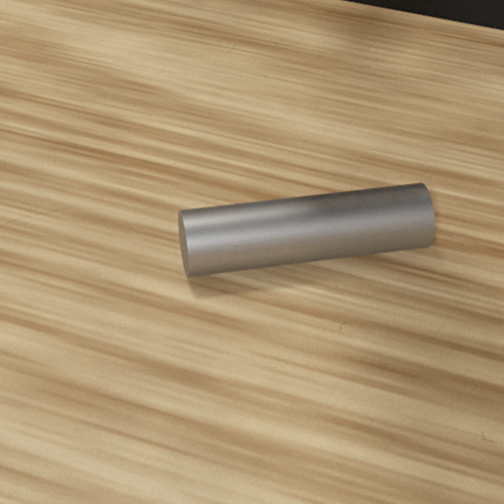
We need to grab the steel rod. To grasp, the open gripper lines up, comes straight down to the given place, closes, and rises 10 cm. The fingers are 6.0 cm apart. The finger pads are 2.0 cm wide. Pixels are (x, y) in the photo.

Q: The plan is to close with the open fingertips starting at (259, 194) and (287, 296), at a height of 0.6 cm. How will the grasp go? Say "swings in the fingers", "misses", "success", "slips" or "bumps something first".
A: success
